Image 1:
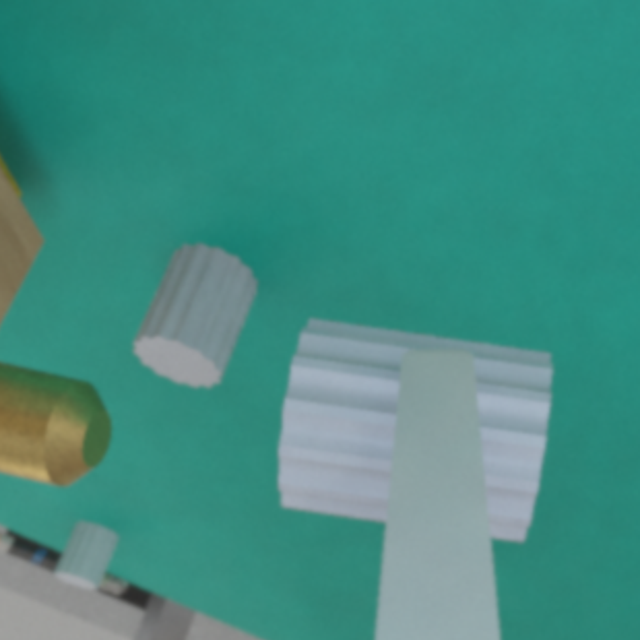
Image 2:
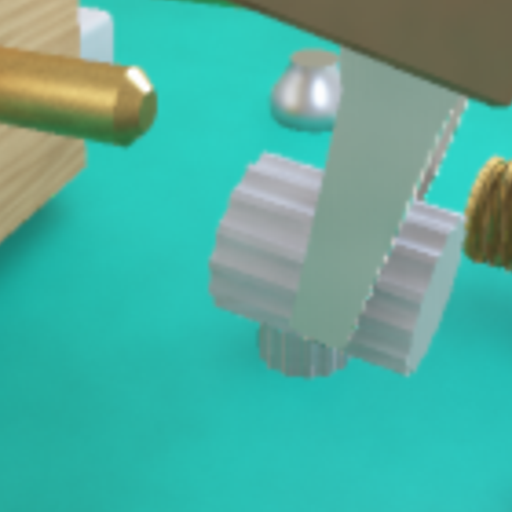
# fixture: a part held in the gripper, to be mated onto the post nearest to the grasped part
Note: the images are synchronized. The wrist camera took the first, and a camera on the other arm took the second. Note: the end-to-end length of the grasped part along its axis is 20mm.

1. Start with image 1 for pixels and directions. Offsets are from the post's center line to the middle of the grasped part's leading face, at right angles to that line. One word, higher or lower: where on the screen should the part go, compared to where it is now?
lower
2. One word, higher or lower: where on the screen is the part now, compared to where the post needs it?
higher
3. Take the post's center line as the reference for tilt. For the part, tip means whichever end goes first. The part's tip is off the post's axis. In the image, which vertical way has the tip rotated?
Down
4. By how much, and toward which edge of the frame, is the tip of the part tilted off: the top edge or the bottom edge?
5° toward the bottom edge
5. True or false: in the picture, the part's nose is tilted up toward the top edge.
False
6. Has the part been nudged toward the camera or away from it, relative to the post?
Away from it
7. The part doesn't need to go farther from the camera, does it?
No, it doesn't.
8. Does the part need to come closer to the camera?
Yes.
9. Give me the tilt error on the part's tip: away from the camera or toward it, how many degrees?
Toward the camera, 6°
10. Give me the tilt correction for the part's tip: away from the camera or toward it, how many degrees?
Away from the camera, 6°
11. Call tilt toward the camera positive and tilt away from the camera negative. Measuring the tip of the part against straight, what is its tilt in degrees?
+6°
